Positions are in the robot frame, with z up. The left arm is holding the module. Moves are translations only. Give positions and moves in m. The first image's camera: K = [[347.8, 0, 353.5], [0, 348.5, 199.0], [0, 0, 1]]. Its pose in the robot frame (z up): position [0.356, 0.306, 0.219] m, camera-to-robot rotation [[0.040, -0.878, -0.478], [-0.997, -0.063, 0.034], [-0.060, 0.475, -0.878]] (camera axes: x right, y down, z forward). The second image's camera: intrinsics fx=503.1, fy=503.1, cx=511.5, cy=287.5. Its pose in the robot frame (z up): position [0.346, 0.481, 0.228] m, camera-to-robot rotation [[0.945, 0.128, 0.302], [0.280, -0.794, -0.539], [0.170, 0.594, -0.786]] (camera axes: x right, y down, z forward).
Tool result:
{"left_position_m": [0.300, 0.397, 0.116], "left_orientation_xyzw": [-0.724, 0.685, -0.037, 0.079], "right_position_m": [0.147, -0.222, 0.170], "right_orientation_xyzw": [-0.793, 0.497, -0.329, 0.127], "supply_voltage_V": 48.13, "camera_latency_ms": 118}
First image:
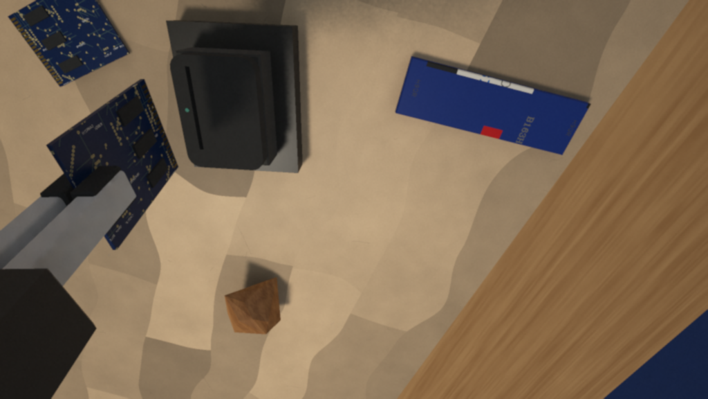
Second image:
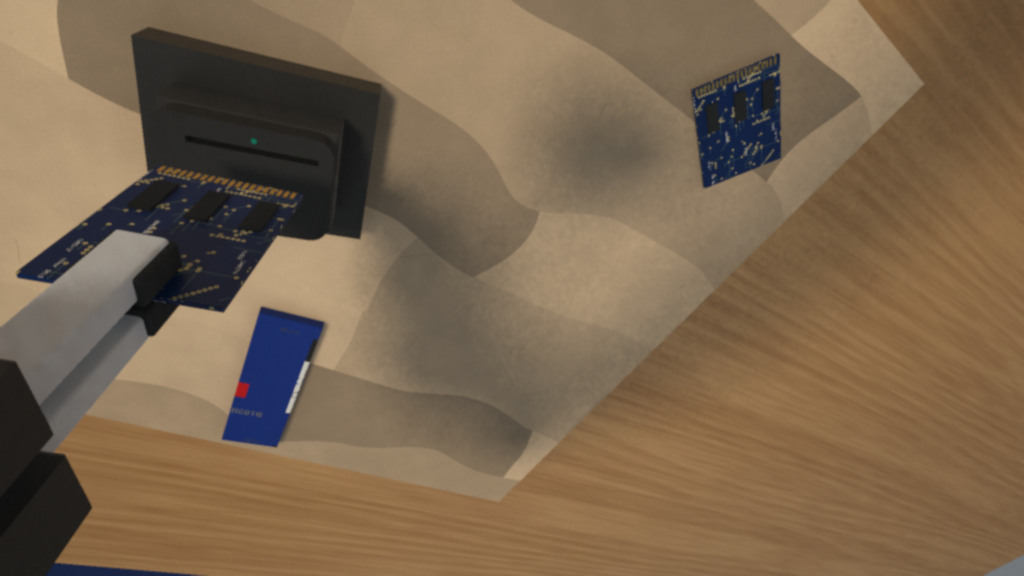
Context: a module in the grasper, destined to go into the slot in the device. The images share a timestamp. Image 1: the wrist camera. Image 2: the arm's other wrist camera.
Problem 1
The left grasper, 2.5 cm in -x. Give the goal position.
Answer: [0.275, 0.397, 0.116]

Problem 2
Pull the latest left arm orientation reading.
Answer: [-0.724, 0.685, -0.037, 0.079]
